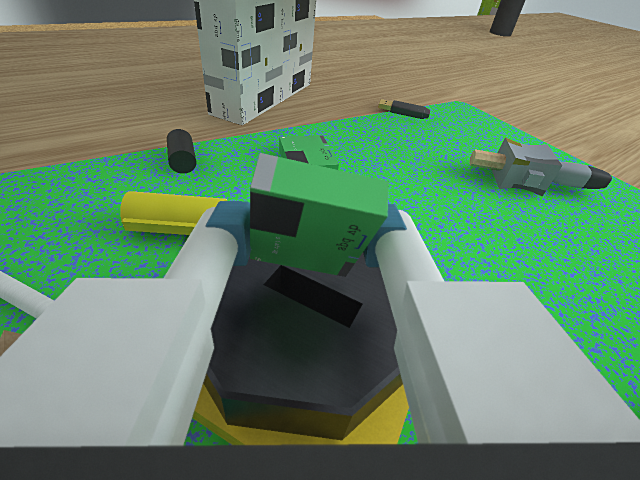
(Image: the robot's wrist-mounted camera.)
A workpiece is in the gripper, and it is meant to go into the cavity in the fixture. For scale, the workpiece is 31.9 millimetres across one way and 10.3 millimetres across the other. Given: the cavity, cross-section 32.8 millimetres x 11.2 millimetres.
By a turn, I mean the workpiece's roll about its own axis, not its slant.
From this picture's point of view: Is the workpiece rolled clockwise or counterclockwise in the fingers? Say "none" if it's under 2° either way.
Clockwise
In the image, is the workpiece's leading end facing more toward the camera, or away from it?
Away
